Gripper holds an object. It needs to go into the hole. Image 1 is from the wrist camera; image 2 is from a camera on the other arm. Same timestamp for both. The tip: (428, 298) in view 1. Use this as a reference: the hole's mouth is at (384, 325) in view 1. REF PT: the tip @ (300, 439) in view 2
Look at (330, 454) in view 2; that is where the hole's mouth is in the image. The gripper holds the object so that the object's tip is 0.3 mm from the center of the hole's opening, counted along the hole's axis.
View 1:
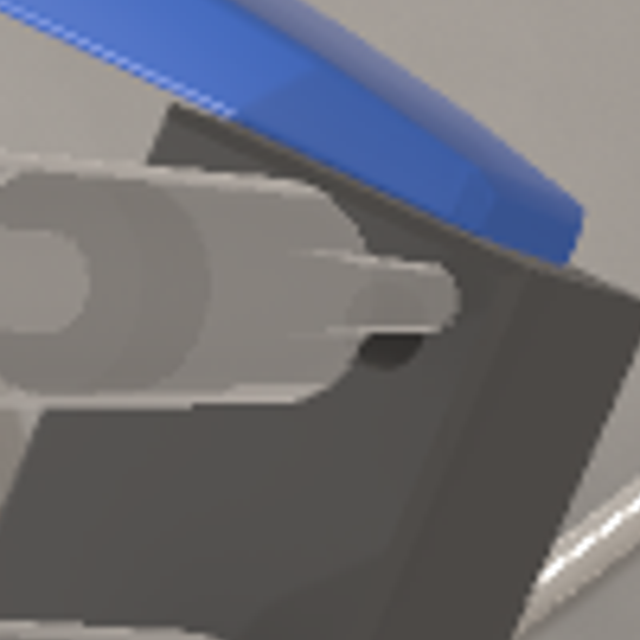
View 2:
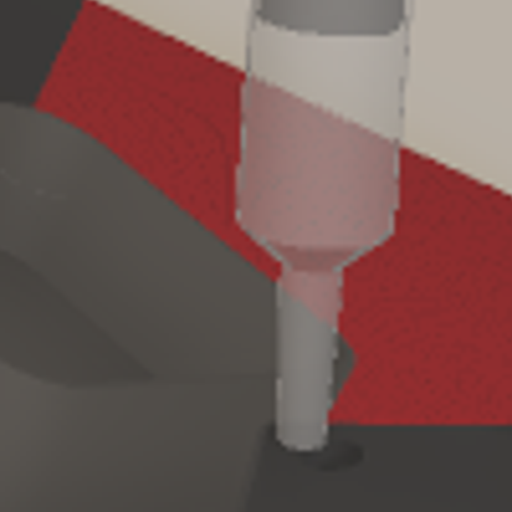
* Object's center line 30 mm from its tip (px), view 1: (139, 285)
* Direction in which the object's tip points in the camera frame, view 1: [0.46, 0.00, 0.89]
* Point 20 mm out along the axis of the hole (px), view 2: (322, 198)
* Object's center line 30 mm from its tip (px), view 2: (327, 48)
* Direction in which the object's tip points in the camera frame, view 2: [-0.09, 0.99, 0.14]
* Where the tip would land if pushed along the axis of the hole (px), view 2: (301, 442)
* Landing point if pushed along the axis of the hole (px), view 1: (430, 298)
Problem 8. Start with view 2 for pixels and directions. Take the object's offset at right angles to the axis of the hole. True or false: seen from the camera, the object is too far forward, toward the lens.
False
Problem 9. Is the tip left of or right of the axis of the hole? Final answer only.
Left
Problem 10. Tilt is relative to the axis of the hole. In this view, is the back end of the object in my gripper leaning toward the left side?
No
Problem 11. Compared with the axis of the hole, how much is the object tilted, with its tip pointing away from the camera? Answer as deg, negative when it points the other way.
-1
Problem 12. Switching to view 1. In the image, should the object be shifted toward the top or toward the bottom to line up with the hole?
Toward the bottom
